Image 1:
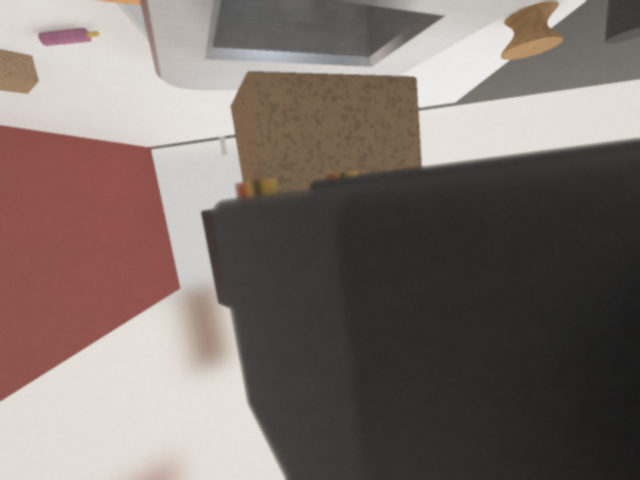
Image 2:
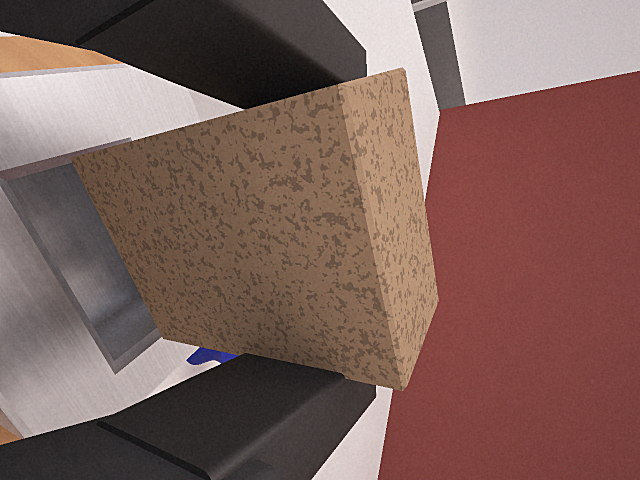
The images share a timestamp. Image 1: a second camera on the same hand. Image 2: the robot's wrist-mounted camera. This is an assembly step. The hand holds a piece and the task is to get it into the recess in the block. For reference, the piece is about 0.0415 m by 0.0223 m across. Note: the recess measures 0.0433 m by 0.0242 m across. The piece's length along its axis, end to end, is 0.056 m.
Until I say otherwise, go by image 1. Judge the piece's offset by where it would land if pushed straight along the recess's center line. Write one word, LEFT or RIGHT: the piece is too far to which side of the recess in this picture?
LEFT

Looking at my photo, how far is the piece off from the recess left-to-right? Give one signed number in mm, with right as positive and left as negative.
-1 mm

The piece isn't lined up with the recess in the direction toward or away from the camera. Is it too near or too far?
Too far

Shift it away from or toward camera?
Toward

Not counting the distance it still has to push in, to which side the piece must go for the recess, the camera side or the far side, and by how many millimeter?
To the camera side, 6 mm.
